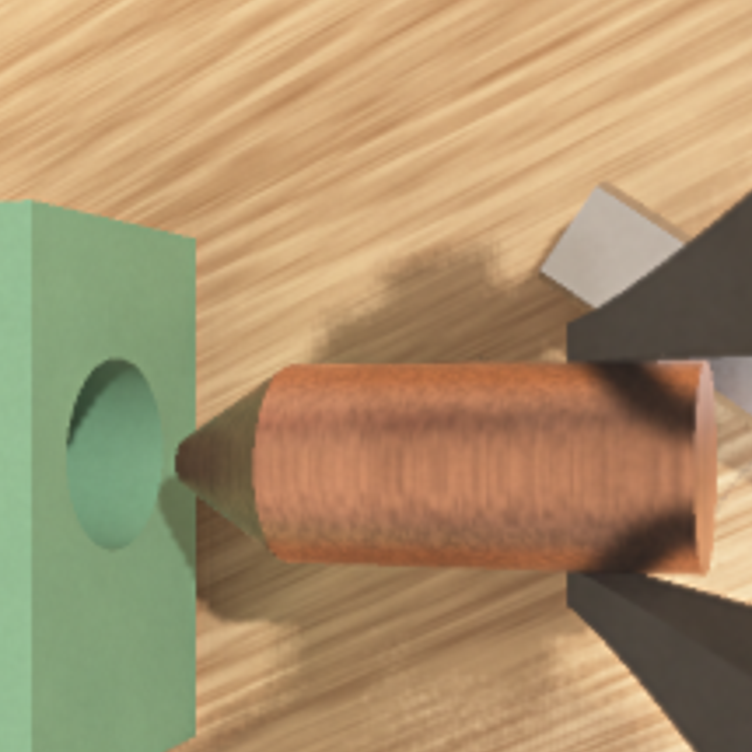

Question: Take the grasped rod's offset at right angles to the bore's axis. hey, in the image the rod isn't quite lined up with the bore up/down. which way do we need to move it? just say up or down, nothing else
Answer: up
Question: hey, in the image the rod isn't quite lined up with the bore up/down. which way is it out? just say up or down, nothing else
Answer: down
